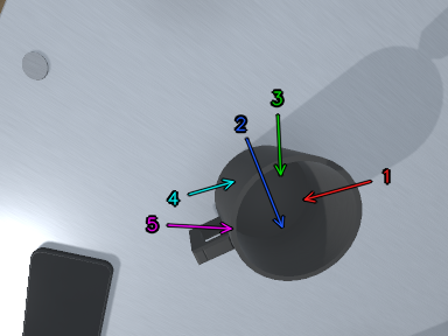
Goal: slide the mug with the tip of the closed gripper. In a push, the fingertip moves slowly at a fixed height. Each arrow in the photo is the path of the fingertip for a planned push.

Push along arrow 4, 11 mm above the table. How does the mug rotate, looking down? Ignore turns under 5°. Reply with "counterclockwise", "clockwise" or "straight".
clockwise
